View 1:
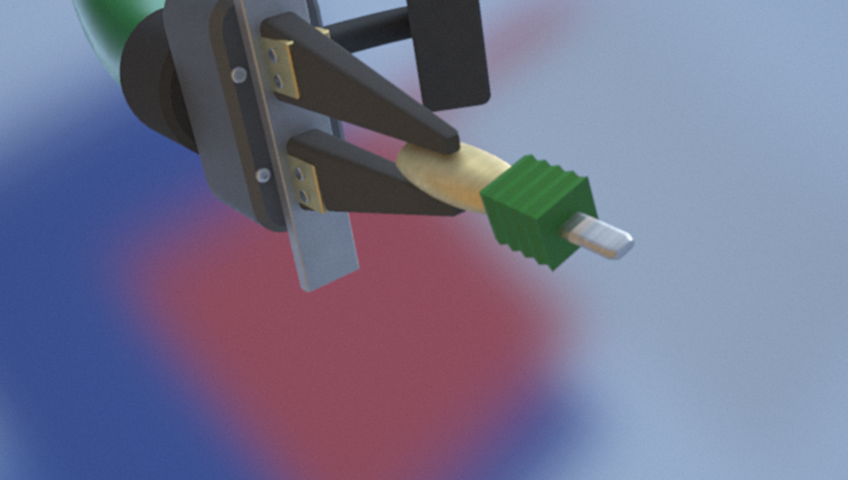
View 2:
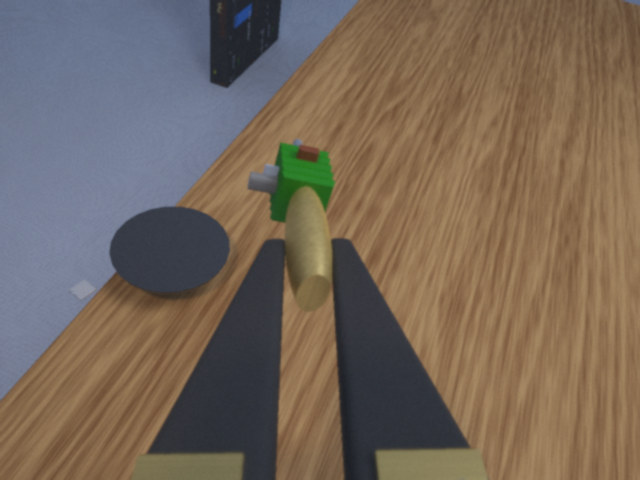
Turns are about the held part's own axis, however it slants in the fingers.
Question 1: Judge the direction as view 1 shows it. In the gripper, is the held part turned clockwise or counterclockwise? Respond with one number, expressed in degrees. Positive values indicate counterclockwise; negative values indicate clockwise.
15
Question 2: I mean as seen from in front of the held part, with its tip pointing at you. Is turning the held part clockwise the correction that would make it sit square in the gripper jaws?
Yes
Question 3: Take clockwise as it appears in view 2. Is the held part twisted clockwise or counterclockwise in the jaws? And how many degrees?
Clockwise, 15°
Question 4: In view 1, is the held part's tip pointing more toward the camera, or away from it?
Toward
